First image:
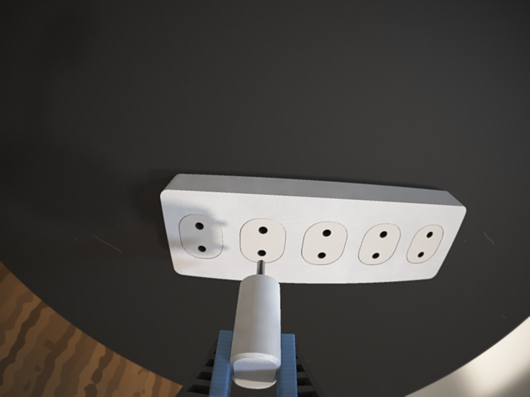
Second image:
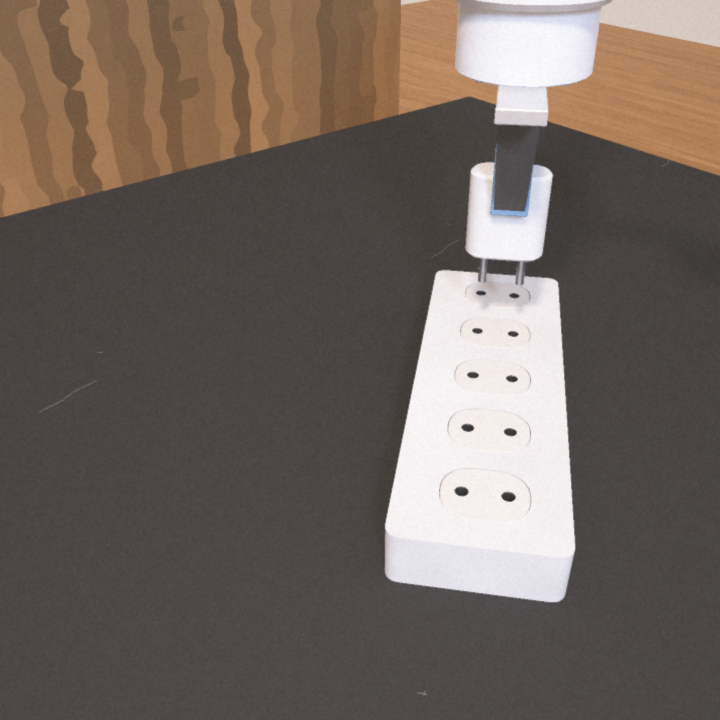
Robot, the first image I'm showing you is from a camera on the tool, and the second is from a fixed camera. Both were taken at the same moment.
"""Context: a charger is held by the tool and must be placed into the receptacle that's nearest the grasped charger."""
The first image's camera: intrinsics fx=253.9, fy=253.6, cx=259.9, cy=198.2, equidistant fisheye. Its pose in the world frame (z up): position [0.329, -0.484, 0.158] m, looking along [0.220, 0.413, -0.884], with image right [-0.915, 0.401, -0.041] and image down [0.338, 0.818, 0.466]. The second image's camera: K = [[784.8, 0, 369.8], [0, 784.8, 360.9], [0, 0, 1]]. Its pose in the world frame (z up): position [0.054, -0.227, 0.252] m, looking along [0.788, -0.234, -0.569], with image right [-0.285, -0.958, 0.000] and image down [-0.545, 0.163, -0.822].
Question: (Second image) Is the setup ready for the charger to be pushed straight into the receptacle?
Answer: Yes. It's lined up and straight, so guide it straight in.
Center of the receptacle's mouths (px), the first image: [262, 242]
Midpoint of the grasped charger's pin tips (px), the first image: [260, 274]
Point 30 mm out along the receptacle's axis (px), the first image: [260, 274]
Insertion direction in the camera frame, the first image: [0.04, -0.47, 0.88]
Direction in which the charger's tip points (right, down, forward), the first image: [0.04, -0.47, 0.88]
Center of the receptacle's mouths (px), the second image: [495, 332]
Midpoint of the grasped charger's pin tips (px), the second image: [500, 282]
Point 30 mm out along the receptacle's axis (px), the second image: [500, 283]
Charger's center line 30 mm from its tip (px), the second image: [505, 229]
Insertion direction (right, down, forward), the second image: [0.00, 0.82, 0.57]
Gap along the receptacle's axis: 30.1 mm
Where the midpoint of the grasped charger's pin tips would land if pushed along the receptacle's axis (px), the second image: [495, 332]
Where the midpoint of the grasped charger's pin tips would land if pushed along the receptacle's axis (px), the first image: [262, 242]
